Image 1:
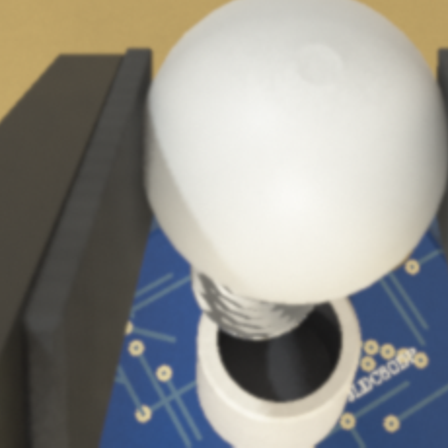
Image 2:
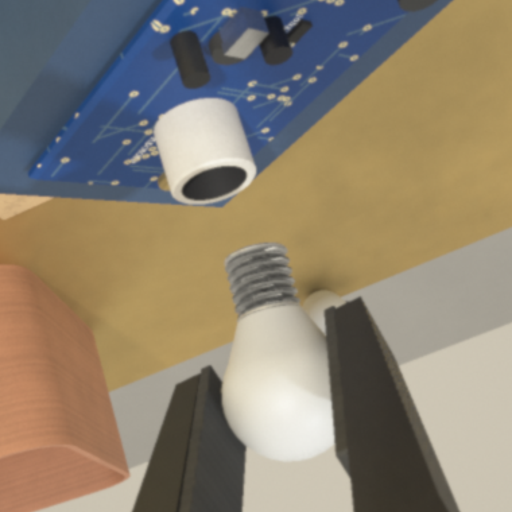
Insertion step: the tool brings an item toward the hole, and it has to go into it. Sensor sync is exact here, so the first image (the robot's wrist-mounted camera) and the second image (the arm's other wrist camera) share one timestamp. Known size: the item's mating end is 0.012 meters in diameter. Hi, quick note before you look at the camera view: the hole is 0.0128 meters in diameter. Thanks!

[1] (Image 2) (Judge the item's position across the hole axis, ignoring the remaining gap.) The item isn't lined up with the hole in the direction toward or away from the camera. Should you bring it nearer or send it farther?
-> Farther
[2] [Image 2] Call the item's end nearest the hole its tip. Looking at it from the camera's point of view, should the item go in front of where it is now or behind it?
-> behind
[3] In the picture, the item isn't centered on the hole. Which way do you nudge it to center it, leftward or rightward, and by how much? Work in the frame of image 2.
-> Leftward, 3.1 mm
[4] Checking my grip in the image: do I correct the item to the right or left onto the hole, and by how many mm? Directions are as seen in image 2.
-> Left, 3.1 mm
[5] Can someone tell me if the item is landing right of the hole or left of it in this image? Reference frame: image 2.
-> It's landing right of it.
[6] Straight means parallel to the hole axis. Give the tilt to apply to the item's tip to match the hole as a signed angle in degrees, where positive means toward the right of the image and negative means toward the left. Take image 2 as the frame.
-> -4°
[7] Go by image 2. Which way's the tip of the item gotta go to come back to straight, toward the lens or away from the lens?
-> Away
